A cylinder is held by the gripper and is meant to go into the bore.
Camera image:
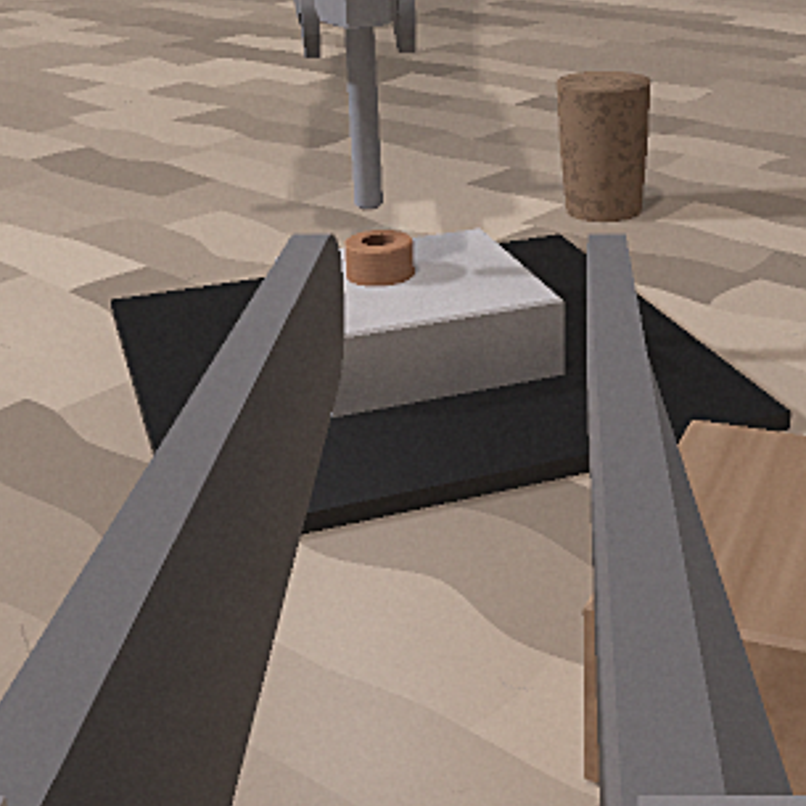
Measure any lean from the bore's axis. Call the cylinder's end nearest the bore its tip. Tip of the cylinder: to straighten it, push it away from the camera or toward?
Toward

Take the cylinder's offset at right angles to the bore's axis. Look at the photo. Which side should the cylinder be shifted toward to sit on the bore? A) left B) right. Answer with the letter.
B

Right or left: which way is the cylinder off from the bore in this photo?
It's off to the left.

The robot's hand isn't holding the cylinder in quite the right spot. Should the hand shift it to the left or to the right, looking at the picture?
It should shift it to the right.
